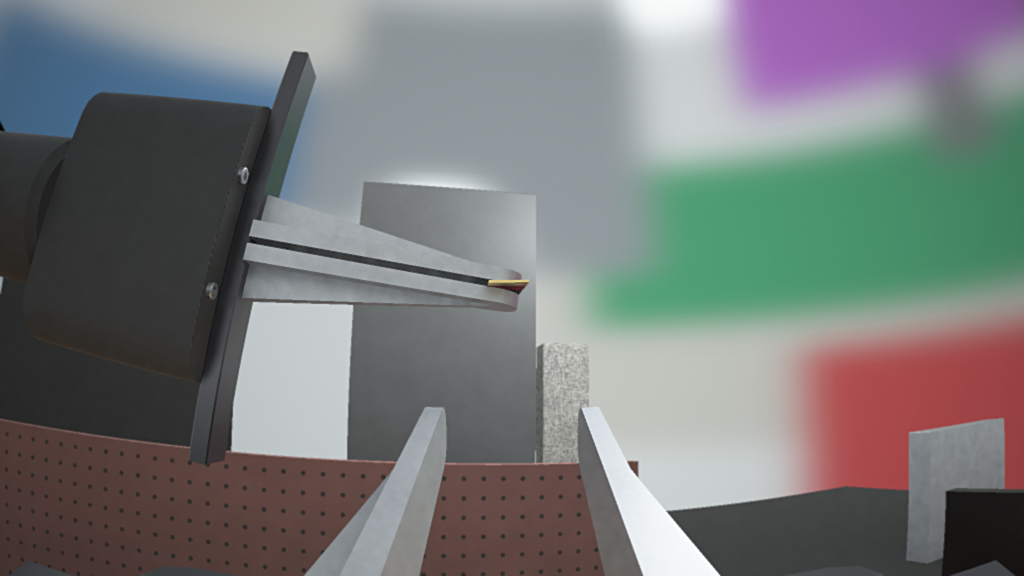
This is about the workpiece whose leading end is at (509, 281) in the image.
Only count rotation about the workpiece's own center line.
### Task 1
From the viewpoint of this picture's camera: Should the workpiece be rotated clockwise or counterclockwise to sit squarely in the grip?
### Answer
Clockwise
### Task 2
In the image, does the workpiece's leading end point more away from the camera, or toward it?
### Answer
Toward
